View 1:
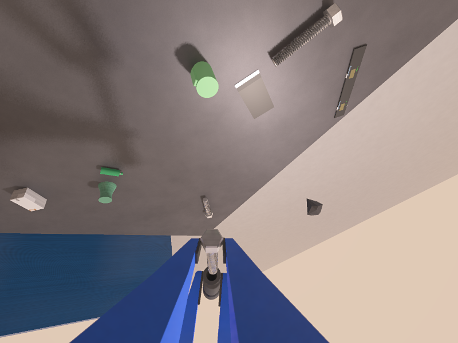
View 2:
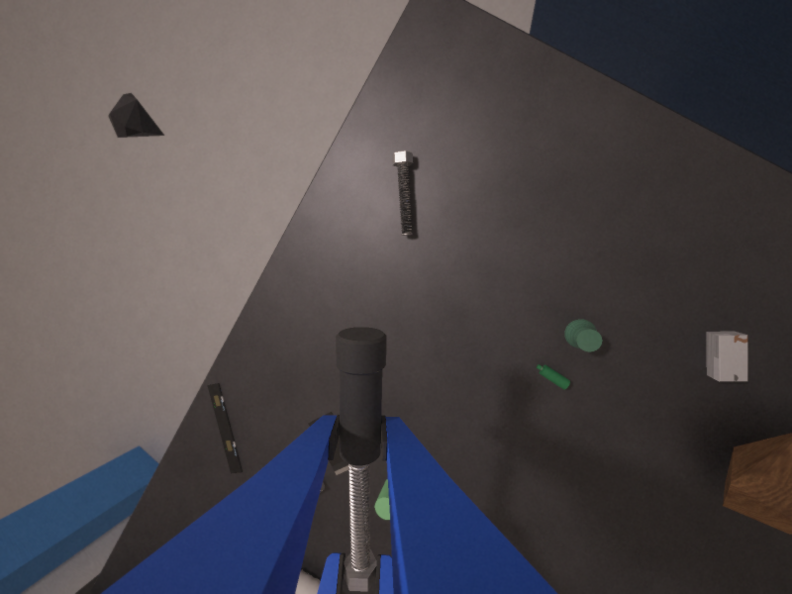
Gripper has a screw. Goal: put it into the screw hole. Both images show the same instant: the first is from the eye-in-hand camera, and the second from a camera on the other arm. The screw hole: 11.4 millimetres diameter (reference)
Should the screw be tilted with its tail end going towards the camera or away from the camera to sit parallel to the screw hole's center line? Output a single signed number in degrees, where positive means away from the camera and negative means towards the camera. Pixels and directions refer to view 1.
-1
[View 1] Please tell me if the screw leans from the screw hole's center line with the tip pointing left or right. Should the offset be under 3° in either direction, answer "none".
none
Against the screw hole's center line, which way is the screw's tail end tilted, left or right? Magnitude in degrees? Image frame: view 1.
1° left
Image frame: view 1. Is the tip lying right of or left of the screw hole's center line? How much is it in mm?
0.9 mm right
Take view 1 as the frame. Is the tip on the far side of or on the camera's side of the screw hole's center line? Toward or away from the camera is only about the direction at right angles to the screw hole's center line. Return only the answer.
far side
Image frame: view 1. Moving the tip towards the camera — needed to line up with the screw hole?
yes
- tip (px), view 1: (212, 269)
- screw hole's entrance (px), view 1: (211, 274)
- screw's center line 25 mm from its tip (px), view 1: (212, 259)
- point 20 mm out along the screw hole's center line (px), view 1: (211, 268)
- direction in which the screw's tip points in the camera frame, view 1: [-0.05, 0.70, 0.71]
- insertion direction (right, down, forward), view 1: [-0.06, 0.69, 0.72]
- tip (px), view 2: (359, 461)
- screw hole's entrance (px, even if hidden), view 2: (360, 452)
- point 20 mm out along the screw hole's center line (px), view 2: (359, 490)
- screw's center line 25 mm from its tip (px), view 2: (359, 506)
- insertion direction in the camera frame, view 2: [0.03, -0.98, -0.20]
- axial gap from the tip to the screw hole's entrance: 7.2 mm
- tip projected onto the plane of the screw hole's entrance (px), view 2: (359, 448)
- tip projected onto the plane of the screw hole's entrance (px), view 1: (212, 271)
